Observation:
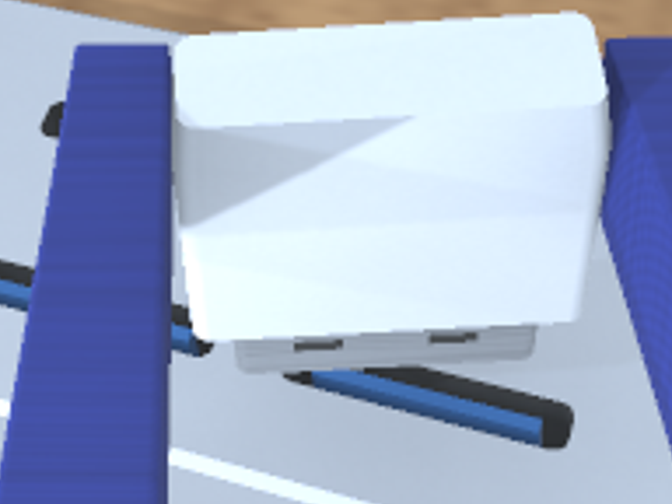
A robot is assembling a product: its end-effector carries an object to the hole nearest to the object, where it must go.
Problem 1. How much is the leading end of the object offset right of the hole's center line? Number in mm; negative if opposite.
-3.3

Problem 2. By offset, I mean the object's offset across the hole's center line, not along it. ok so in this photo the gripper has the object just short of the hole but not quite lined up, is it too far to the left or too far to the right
too far to the left

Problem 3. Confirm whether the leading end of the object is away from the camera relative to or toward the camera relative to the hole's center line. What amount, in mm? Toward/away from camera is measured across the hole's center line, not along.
away, 1.6 mm

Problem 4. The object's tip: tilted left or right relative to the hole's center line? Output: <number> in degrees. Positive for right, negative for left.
-4

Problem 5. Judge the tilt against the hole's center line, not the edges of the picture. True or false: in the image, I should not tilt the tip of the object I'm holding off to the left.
True

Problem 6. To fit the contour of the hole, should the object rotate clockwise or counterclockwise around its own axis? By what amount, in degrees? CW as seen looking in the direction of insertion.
clockwise, 22 degrees

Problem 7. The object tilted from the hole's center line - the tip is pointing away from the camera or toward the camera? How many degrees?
away, 2 degrees

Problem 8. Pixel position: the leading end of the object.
(383, 345)

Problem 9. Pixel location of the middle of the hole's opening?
(424, 391)

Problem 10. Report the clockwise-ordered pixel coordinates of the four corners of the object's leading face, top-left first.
(234, 331), (528, 315), (536, 360), (236, 376)

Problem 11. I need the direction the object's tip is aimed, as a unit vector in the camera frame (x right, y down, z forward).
[0.07, 0.69, 0.72]

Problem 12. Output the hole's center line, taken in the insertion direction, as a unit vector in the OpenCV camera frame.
[0.13, 0.71, 0.69]

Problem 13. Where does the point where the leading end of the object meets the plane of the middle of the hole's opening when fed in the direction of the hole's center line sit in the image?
(387, 378)

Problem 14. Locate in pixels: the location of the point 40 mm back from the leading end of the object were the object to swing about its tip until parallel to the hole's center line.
(350, 68)

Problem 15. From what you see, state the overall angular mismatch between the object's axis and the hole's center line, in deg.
4 degrees
